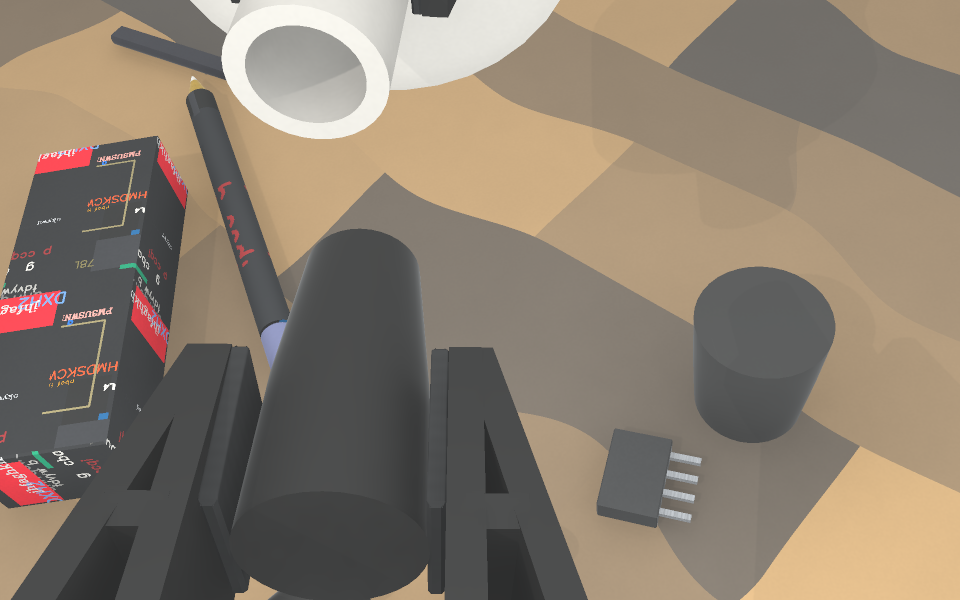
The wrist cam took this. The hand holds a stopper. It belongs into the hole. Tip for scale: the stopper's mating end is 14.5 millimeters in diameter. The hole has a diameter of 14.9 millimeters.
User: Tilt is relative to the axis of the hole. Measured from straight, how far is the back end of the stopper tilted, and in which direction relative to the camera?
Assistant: 11°, toward the camera
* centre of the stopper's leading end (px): [363, 273]
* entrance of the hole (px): [306, 76]
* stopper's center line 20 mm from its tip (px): [345, 423]
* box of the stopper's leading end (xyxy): [306, 229, 419, 313]
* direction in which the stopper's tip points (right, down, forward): [-0.02, -0.68, 0.74]
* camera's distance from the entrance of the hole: 11.8 cm
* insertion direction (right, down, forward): [0.08, -0.80, 0.60]
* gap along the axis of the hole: 29.2 mm
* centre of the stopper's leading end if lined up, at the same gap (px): [251, 261]
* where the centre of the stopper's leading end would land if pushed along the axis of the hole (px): [400, 87]
